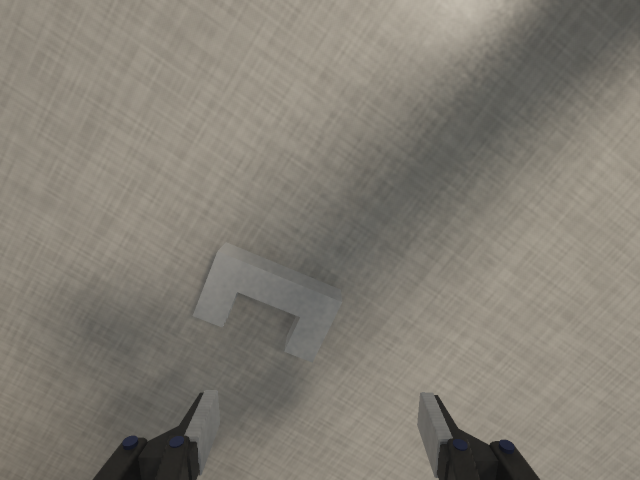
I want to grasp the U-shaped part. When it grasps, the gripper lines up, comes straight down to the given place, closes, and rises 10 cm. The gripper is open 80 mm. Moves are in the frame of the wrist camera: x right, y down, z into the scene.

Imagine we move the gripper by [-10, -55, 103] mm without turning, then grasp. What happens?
A finger hits the U-shaped part on the way in.

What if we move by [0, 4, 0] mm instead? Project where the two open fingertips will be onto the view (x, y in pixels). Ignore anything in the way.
[219, 416] and [418, 418]

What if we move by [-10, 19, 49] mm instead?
[224, 401] and [374, 403]
